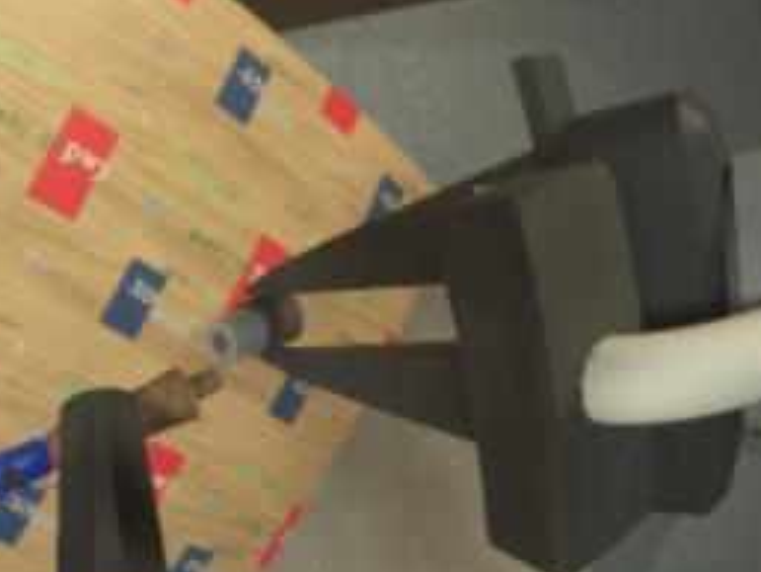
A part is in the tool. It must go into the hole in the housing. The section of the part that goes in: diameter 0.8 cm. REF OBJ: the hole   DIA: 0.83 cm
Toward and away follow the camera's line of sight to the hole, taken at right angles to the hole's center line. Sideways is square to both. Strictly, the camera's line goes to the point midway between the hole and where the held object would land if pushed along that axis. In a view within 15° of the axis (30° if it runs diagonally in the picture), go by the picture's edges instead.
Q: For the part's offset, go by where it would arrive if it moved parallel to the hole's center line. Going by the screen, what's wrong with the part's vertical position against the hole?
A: It's low

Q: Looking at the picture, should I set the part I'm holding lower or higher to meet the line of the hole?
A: higher

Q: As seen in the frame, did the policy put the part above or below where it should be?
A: Below

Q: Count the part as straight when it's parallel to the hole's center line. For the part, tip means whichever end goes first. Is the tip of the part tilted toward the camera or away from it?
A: toward

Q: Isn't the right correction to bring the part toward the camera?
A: Yes

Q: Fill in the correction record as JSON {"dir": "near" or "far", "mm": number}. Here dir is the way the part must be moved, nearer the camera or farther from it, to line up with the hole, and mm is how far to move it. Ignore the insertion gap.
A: {"dir": "near", "mm": 6.6}

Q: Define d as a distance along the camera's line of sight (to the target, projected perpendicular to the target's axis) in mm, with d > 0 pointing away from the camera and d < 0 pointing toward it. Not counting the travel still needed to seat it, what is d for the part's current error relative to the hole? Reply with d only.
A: 6.6
